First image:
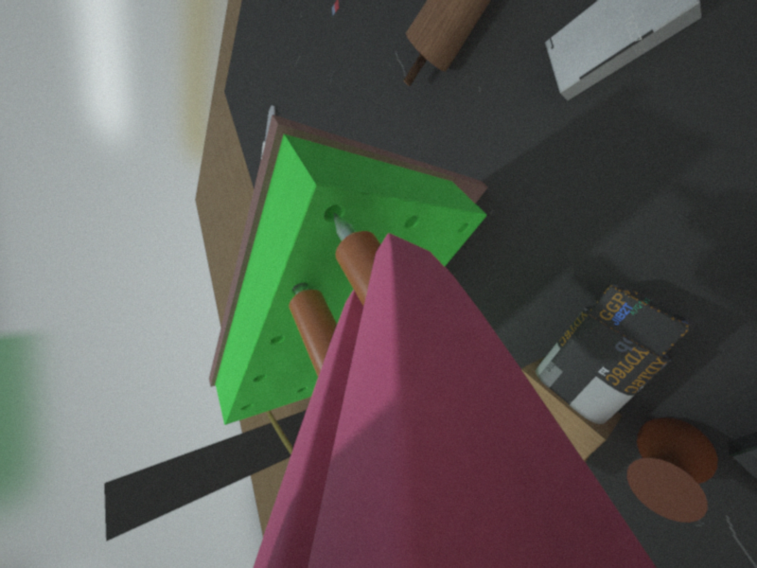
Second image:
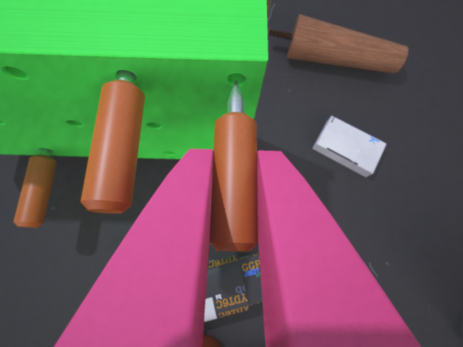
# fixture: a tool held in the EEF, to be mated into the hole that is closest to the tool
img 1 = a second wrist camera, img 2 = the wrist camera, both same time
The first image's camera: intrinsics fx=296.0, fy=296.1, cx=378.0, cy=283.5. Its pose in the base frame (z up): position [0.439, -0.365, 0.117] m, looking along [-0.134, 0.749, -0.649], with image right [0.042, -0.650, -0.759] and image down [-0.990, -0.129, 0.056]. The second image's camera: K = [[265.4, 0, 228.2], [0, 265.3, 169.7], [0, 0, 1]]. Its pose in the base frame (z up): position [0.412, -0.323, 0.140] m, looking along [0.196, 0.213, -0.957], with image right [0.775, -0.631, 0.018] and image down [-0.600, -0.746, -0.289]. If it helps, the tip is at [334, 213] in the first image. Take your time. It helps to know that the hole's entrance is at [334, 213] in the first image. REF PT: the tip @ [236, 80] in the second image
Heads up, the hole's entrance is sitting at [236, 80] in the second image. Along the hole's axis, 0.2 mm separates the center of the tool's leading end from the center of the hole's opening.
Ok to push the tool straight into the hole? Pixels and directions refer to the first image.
Yes. It's lined up and straight, so push it straight in.
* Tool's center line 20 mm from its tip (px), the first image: [363, 259]
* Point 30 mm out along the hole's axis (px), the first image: [380, 286]
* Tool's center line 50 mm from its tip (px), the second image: [233, 243]
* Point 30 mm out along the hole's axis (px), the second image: [234, 170]
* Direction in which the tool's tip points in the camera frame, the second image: [0.02, -0.96, 0.29]
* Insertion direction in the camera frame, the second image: [0.02, -0.96, 0.29]
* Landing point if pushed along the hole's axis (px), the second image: [236, 80]
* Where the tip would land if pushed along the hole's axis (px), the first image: [334, 213]
